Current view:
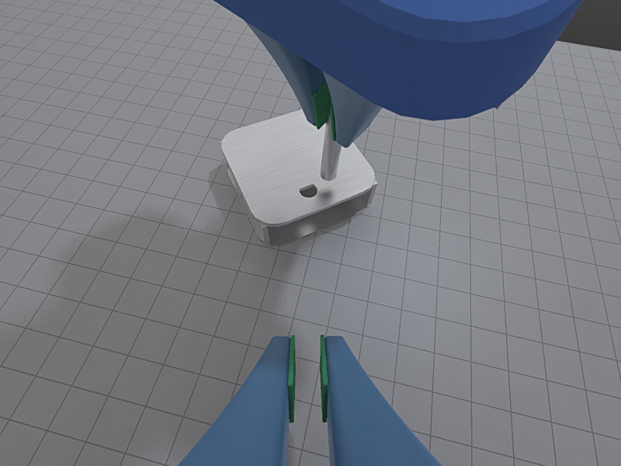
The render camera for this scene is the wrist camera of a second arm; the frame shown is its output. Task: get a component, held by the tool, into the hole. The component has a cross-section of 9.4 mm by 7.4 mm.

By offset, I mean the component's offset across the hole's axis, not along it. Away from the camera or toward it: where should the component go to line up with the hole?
Toward it

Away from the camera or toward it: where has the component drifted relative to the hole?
Away from it

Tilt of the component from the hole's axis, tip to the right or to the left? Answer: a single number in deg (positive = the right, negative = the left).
-1

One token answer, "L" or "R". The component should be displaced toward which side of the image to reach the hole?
L
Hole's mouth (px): (308, 190)
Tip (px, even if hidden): (328, 174)
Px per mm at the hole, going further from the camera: 1.4
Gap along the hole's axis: 8.7 mm
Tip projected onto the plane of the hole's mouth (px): (326, 184)
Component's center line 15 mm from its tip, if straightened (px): (330, 156)
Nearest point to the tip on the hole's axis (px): (308, 180)
